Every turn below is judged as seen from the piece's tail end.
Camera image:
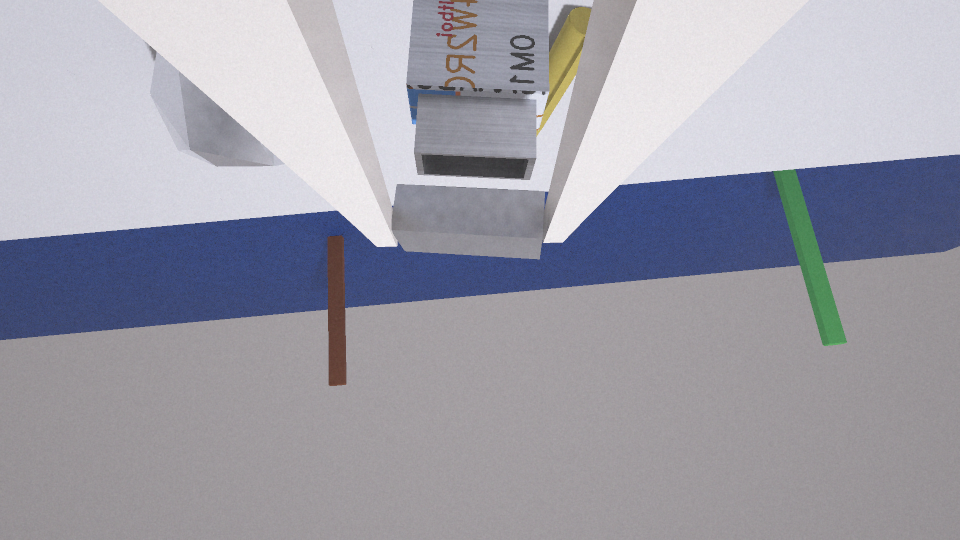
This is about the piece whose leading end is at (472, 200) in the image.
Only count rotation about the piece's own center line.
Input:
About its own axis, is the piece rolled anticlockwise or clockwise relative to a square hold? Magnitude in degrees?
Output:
5 degrees anticlockwise
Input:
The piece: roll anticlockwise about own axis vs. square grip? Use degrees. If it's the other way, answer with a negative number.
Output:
5
